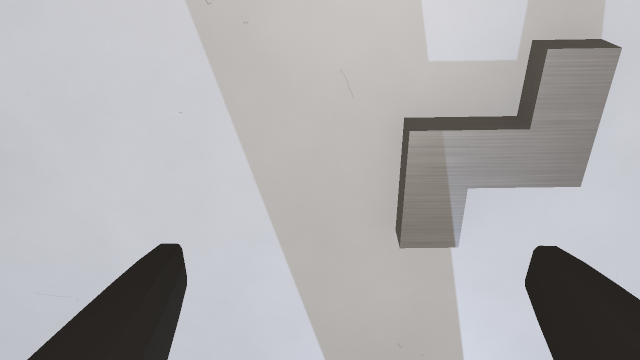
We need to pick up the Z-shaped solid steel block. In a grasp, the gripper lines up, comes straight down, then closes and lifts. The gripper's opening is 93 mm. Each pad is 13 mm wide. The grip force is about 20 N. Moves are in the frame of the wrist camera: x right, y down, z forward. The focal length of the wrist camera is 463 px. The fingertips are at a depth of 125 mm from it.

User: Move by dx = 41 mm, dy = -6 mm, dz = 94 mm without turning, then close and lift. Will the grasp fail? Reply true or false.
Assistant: false
